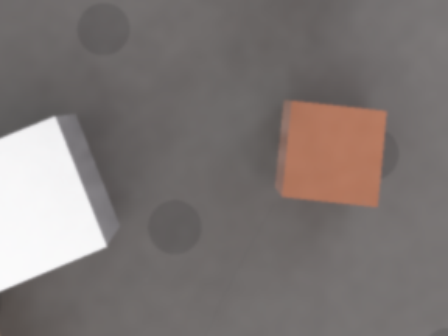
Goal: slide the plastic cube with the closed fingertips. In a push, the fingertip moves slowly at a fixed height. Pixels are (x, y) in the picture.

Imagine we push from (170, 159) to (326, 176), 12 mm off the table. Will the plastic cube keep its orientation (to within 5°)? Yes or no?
No
